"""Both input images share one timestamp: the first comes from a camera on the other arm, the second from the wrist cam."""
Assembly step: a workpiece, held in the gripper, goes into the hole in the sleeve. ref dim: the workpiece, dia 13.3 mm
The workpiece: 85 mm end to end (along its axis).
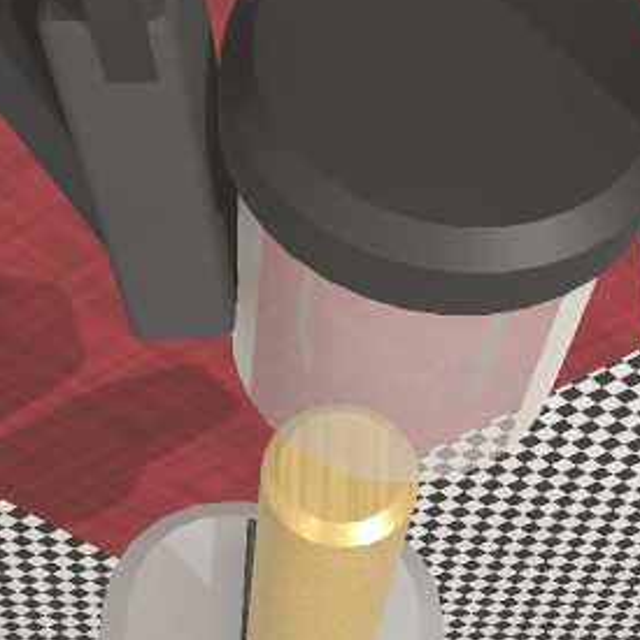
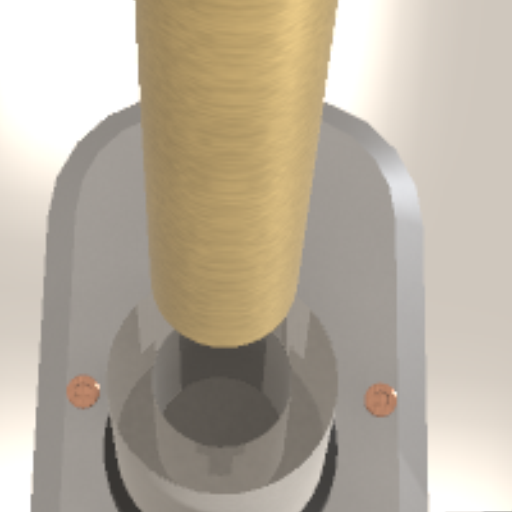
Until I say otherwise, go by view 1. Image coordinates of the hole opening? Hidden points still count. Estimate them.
[396, 334]
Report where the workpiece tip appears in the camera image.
[342, 466]
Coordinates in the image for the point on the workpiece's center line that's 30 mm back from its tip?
[318, 598]
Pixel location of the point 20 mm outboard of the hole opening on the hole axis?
[368, 455]
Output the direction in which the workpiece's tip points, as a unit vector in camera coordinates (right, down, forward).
[0.12, -0.50, -0.86]
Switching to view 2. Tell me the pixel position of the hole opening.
[222, 377]
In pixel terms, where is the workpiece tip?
[223, 281]
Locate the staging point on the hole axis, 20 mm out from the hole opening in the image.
[223, 311]
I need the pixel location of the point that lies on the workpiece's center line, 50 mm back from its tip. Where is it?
[234, 23]
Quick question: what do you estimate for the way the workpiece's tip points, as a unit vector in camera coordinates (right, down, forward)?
[0.00, 0.48, 0.88]
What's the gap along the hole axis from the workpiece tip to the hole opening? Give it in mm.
22.4 mm
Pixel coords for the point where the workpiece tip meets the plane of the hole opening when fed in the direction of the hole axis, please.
[221, 359]
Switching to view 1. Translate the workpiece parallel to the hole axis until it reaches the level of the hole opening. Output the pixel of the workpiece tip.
[369, 332]
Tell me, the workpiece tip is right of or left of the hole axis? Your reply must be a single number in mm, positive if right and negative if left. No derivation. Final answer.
-1.9
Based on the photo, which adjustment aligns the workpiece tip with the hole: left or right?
Right
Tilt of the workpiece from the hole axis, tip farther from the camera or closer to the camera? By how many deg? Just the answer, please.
0°
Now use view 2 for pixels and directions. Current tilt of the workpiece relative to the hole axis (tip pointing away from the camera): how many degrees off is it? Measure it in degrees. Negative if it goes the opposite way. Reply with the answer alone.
0
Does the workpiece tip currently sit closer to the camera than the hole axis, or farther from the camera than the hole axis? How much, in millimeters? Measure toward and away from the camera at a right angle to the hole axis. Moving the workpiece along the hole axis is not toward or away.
Farther, 1.9 mm
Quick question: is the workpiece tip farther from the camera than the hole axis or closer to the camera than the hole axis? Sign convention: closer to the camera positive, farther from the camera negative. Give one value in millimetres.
-1.9
